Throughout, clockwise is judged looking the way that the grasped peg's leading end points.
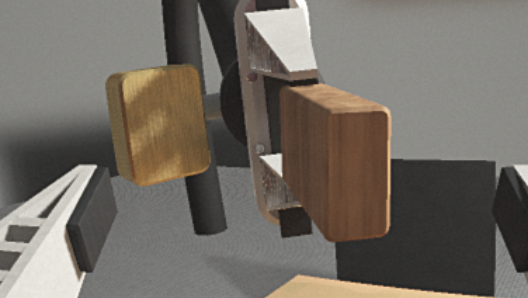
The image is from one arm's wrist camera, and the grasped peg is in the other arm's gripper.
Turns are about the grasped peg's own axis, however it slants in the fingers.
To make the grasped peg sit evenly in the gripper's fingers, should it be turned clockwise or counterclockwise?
Clockwise
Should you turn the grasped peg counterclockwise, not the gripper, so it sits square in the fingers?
No
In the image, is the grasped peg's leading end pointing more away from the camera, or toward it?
Toward
